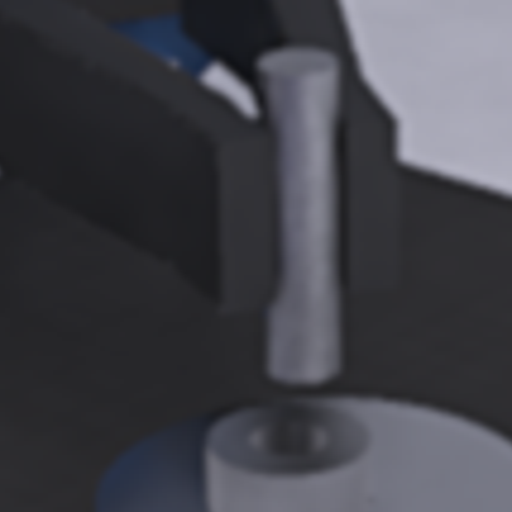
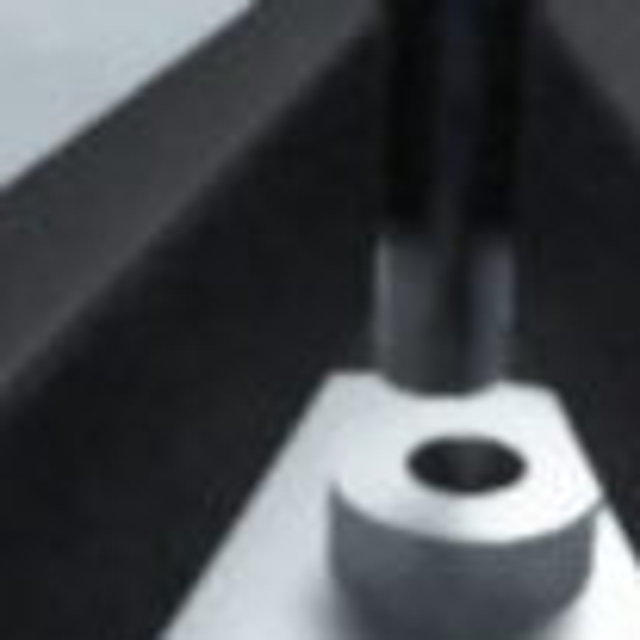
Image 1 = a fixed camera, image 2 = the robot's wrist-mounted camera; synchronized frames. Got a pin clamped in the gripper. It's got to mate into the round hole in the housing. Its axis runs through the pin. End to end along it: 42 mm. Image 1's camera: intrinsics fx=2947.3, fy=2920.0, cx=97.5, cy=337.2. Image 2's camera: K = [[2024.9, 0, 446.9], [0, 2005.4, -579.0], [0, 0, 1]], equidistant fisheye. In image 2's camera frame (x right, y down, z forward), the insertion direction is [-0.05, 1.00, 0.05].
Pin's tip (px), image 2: (440, 369)
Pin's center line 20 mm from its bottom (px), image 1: (300, 225)
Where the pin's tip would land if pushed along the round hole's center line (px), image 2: (434, 471)
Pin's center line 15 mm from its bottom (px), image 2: (449, 197)
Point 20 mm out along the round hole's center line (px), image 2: (480, 246)
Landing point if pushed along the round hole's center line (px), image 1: (303, 431)
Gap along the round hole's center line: 10 mm
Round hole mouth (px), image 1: (289, 438)
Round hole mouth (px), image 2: (466, 464)
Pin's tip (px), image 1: (302, 366)
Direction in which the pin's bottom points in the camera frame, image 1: [0.04, 0.91, 0.42]

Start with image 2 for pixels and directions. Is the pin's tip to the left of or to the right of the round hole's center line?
Left

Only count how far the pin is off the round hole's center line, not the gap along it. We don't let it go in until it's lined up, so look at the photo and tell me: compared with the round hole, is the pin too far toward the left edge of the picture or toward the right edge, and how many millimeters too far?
Toward the left edge, 2 mm

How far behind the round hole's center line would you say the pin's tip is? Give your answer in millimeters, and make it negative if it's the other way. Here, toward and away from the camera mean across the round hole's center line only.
-1

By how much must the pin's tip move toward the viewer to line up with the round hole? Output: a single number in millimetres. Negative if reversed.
-1
